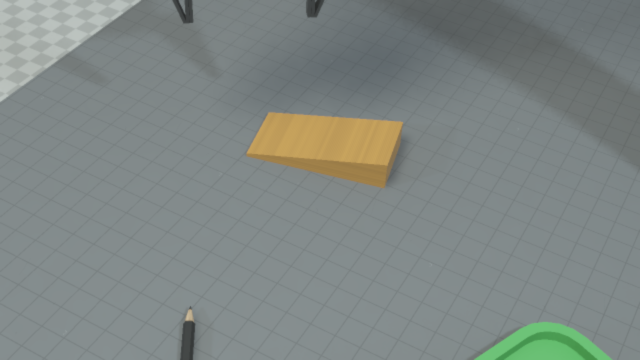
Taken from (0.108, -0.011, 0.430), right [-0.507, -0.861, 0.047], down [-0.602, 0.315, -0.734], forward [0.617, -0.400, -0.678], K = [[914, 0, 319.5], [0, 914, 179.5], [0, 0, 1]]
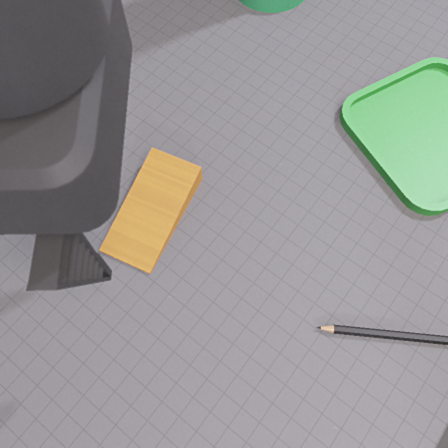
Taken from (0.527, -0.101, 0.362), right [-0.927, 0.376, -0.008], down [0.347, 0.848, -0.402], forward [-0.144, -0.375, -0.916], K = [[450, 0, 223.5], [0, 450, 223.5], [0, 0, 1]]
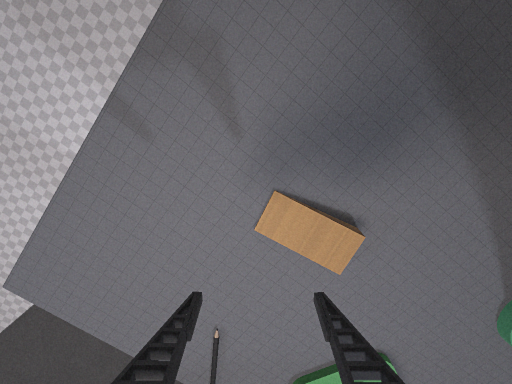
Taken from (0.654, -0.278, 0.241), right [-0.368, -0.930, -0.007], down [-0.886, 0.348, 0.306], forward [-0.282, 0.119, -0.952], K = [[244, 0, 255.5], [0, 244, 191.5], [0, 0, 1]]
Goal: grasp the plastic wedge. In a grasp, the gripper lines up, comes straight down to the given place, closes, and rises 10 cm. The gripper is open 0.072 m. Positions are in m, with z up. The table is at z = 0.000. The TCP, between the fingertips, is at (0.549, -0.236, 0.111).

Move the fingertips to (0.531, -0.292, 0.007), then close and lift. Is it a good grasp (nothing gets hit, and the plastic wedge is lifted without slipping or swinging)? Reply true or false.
false

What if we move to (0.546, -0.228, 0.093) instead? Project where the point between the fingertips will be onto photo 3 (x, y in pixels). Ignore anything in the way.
(248, 285)

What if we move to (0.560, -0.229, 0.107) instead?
(240, 282)
